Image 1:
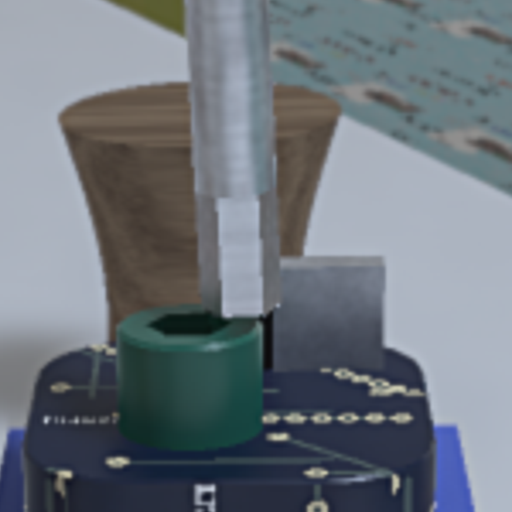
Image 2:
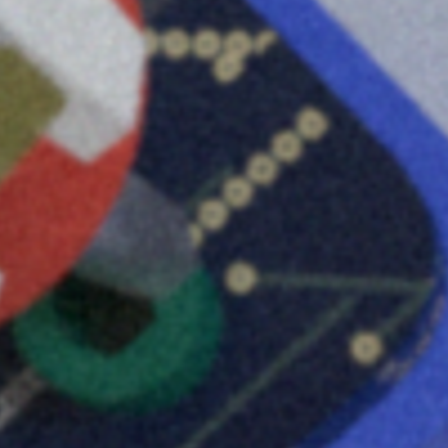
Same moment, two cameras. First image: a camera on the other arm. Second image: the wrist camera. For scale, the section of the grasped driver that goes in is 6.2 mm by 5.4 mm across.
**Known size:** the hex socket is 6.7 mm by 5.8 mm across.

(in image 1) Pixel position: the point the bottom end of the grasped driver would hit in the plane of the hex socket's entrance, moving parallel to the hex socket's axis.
(241, 323)

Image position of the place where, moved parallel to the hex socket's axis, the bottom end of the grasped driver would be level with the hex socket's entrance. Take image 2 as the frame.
(153, 254)

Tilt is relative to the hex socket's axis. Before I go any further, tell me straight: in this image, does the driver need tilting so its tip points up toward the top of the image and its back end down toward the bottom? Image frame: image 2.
No

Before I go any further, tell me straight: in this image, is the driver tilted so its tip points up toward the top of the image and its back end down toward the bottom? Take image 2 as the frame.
Yes

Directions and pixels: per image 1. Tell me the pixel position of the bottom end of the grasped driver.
(241, 309)

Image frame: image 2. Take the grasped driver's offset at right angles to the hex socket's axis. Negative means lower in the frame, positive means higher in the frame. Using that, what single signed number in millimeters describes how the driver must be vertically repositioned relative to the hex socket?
-2.8 mm

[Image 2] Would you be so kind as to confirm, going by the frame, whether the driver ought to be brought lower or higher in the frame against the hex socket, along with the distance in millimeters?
Lower, 2.8 mm

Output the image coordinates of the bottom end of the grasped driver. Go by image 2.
(150, 251)

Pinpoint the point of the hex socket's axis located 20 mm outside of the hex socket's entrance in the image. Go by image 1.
(184, 74)

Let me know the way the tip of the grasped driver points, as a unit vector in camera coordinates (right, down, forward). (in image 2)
[0.28, 0.19, 0.94]

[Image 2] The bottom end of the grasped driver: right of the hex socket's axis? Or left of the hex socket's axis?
Right

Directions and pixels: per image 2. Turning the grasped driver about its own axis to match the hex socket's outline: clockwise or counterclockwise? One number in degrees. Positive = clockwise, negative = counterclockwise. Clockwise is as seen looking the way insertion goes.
3

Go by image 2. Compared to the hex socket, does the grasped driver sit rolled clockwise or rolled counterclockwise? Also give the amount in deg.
Counterclockwise, 3°

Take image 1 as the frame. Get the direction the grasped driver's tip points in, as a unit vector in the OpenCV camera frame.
[0.11, 0.94, 0.33]

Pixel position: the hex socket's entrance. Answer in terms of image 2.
(103, 303)

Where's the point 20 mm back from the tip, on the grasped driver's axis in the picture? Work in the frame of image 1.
(229, 59)

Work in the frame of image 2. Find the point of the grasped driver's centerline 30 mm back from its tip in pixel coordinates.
(40, 184)

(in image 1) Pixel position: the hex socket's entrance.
(188, 324)
